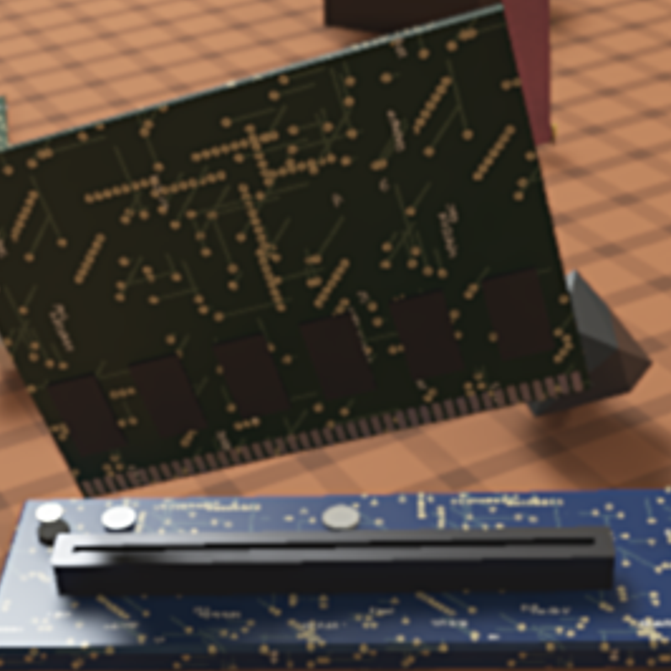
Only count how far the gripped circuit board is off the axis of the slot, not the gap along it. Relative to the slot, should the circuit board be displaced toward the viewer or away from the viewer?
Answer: Toward the viewer
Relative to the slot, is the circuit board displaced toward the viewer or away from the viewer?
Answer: Away from the viewer
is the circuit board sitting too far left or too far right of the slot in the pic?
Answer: too far right
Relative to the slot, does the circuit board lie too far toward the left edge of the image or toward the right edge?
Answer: It lies too far toward the right edge.
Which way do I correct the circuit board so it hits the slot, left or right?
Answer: left
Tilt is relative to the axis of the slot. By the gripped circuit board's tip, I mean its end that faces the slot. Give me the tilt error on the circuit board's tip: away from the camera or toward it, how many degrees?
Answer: Away from the camera, 4.5°
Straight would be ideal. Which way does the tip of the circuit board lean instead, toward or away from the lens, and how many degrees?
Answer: Away from the lens, 4.5°
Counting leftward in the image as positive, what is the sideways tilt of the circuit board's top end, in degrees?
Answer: 14.0°
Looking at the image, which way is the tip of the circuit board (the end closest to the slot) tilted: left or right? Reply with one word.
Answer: right
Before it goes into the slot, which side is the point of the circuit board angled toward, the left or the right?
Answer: It's angled toward the right.
